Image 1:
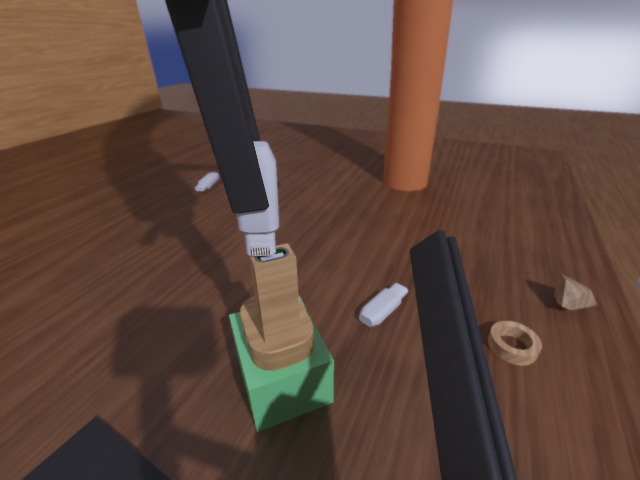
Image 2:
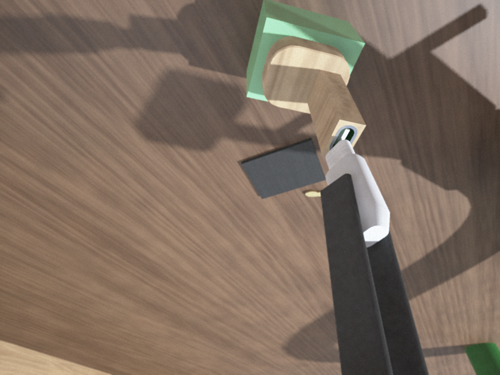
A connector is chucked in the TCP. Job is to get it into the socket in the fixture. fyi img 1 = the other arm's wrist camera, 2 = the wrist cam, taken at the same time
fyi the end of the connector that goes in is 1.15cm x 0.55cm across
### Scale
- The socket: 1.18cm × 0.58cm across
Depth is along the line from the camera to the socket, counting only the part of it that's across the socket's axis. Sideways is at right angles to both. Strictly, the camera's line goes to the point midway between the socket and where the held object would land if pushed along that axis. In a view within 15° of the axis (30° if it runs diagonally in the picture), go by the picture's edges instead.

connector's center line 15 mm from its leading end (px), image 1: (258, 219)

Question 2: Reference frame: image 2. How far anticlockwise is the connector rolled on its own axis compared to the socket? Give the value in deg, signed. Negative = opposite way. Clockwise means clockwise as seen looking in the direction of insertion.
-20
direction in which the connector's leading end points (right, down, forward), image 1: [-0.02, 0.85, 0.53]
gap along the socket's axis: 1.7 mm
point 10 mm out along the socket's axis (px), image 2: (349, 156)
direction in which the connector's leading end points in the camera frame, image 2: [-0.01, -0.68, 0.73]

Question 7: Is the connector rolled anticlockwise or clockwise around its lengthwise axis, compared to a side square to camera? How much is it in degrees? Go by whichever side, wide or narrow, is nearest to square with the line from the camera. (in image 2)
anticlockwise, 30°
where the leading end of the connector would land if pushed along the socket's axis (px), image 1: (261, 255)

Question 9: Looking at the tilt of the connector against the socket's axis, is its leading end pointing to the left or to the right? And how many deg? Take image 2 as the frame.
left, 1°

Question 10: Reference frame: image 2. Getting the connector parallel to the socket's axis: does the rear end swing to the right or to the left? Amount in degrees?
left, 1°
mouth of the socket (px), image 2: (343, 140)
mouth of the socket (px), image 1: (271, 254)

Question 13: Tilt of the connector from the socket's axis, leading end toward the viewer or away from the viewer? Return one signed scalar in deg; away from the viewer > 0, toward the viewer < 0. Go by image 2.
1
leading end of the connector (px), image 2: (337, 150)
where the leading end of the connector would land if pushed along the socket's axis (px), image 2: (336, 147)

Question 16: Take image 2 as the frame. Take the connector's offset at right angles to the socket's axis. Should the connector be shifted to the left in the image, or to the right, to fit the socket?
It should be shifted to the right.

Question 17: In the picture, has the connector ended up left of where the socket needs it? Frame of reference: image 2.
Yes
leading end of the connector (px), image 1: (261, 252)

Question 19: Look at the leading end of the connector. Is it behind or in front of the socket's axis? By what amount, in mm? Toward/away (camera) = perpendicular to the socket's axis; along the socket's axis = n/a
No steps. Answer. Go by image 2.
behind, 2.5 mm
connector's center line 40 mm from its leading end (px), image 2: (367, 228)
